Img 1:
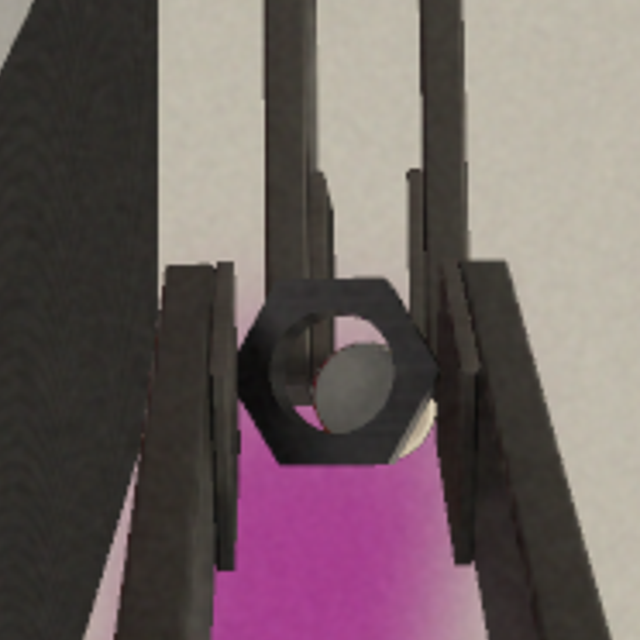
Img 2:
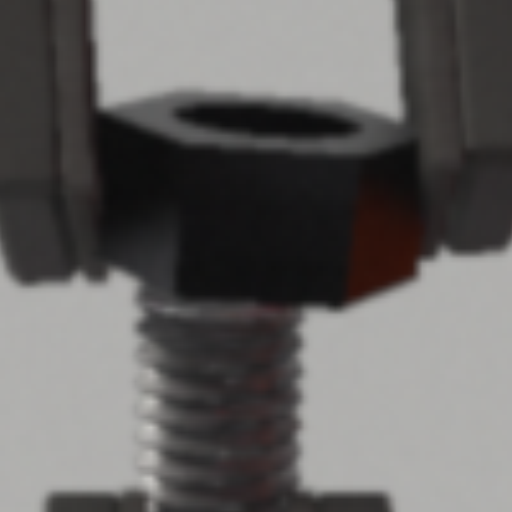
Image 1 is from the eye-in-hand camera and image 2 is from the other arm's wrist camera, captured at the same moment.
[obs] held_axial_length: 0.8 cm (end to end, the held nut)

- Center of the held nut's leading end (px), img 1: (343, 375)
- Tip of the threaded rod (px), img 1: (364, 395)
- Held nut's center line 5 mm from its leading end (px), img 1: (336, 373)
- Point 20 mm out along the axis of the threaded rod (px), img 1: (356, 389)
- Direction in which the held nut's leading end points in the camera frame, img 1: [0.10, 0.04, 0.99]
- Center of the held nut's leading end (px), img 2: (253, 272)
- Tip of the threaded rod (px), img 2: (219, 286)
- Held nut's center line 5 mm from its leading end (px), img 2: (261, 183)
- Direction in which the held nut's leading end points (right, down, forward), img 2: [-0.07, 0.93, 0.37]
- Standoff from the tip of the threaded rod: 1.2 mm
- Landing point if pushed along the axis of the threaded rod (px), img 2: (253, 293)
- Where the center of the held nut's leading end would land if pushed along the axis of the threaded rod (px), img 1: (343, 375)
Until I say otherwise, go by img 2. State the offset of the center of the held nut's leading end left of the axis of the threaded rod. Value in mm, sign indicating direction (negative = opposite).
-1.9
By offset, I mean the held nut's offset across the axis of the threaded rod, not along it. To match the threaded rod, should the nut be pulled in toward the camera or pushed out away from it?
Pushed out
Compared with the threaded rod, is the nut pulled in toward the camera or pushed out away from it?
Pulled in
